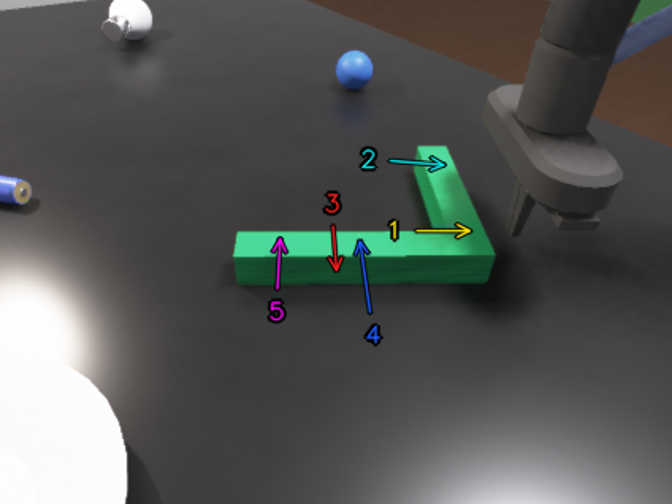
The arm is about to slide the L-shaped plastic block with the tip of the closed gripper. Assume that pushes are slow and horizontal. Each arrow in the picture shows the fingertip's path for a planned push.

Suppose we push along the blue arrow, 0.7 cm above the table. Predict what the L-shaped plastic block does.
It slides, and turns clockwise by about 15° (seen from above).
